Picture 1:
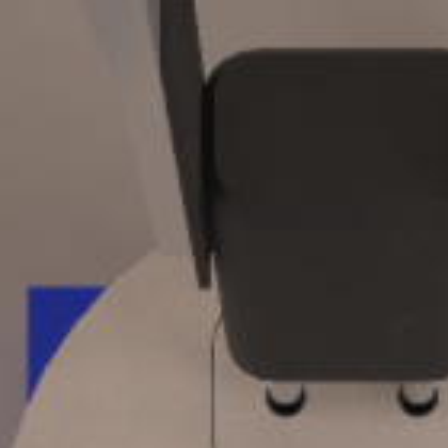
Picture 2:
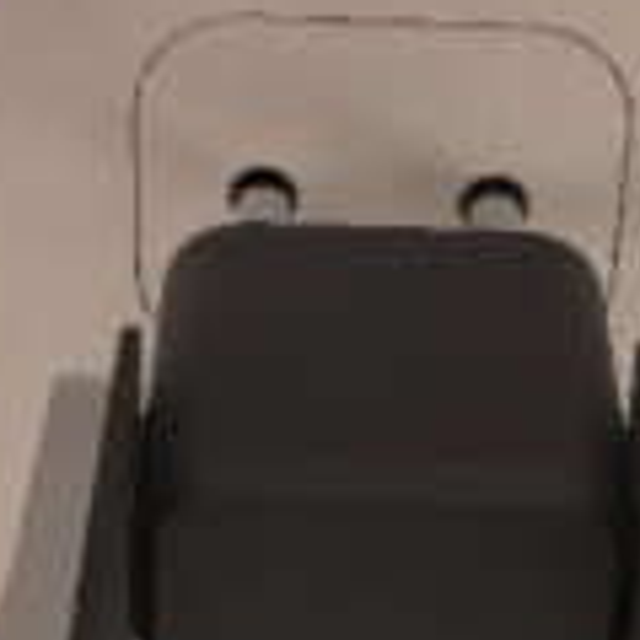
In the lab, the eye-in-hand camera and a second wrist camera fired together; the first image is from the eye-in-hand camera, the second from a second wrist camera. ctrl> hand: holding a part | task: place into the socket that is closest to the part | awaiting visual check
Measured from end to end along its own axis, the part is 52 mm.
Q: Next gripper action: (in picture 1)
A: It's lined up and straight, so guide it straight in.
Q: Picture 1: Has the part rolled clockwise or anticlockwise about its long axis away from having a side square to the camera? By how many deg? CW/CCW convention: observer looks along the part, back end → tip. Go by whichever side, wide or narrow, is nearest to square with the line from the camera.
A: 0.0°
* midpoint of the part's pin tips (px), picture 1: (352, 390)
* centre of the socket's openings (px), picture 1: (352, 396)
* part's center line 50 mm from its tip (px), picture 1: (352, 142)
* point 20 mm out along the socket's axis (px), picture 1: (352, 315)
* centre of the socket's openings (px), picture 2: (378, 202)
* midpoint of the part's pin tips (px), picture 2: (378, 212)
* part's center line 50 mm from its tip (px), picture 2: (383, 579)
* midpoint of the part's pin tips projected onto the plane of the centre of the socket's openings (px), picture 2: (378, 202)
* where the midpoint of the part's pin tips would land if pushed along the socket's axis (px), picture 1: (352, 396)
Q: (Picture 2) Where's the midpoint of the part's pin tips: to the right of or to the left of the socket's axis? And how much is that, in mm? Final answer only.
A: 0.0 mm
